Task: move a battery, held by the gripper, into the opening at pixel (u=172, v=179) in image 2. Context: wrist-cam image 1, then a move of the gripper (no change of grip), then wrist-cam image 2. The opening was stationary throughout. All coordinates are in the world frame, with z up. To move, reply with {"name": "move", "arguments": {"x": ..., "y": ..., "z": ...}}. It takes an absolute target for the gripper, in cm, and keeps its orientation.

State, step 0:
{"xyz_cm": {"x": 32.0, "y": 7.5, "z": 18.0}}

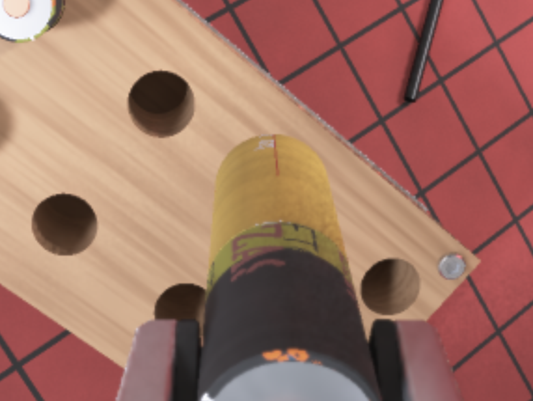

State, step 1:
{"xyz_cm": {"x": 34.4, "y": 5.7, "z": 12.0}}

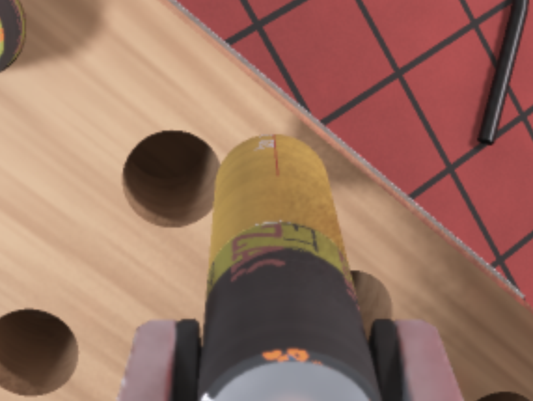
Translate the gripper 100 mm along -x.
{"name": "move", "arguments": {"x": 24.4, "y": 5.7, "z": 12.0}}
